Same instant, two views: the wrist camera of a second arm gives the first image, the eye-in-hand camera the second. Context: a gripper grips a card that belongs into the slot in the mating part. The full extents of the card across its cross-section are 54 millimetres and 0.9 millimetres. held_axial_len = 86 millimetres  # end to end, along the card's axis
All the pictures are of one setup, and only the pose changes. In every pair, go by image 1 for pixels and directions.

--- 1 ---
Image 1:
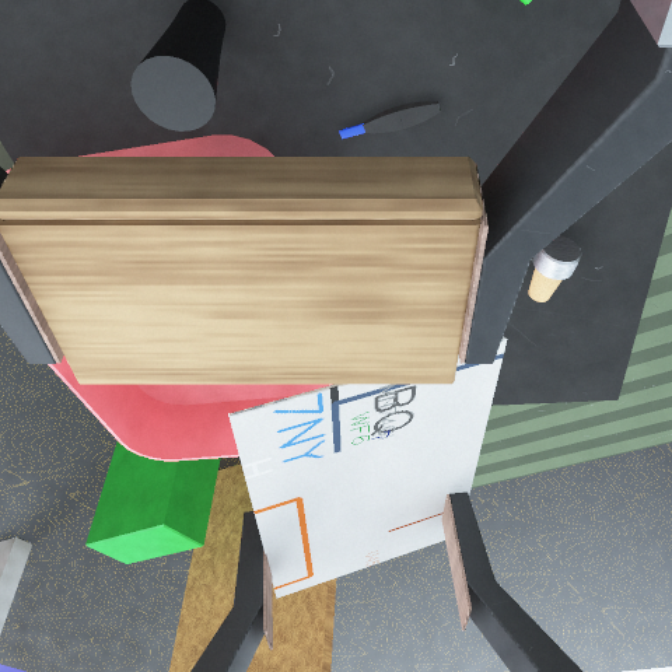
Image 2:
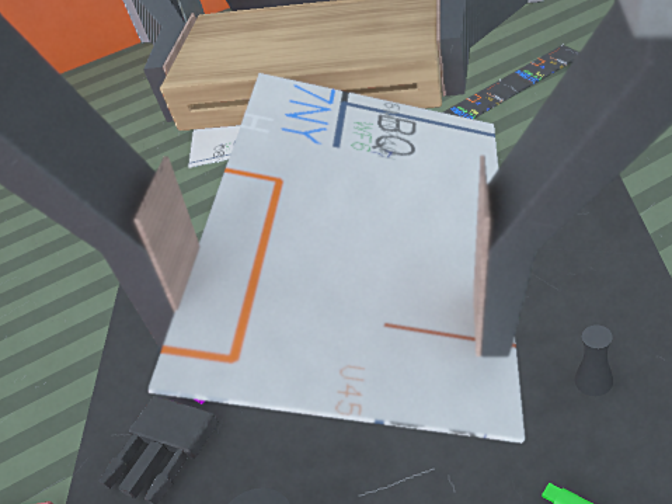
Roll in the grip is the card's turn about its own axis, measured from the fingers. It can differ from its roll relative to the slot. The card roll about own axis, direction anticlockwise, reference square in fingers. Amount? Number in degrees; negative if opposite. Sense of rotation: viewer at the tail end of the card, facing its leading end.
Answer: -14
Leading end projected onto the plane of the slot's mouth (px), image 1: [374, 358]
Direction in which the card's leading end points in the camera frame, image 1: [0.00, -0.66, -0.75]
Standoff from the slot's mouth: 4.5 mm

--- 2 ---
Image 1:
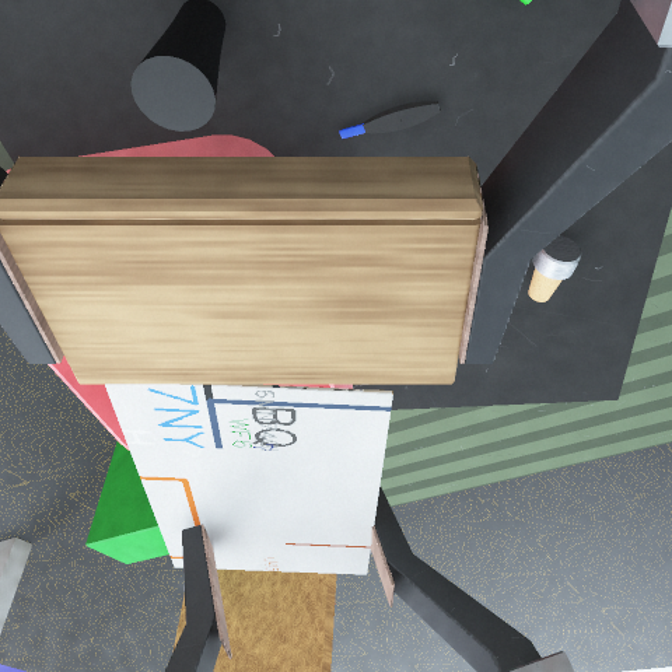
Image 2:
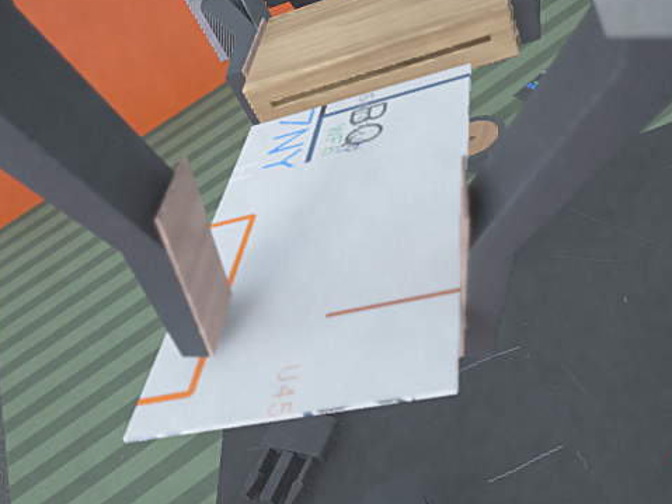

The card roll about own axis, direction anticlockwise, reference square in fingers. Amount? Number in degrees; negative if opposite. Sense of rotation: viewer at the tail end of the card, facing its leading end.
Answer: 18
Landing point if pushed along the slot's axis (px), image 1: [243, 358]
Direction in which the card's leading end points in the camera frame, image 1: [0.05, -0.66, -0.75]
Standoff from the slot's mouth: 8.0 mm

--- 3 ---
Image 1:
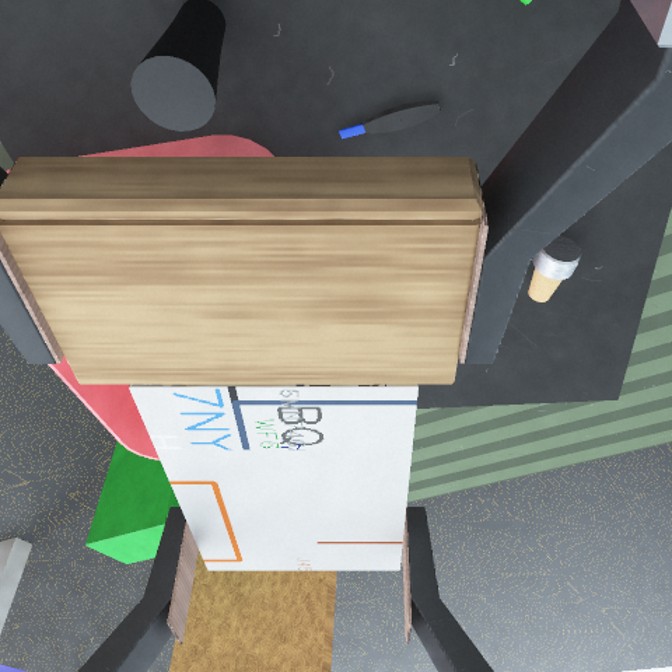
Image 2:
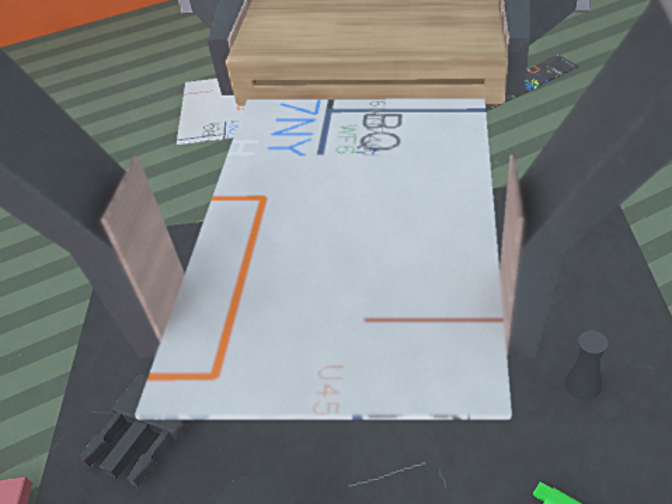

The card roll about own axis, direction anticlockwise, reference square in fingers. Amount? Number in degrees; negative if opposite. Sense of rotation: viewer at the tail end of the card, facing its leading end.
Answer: 0
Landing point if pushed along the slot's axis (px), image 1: [269, 359]
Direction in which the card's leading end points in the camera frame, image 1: [0.00, -0.66, -0.75]
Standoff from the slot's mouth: 7.8 mm
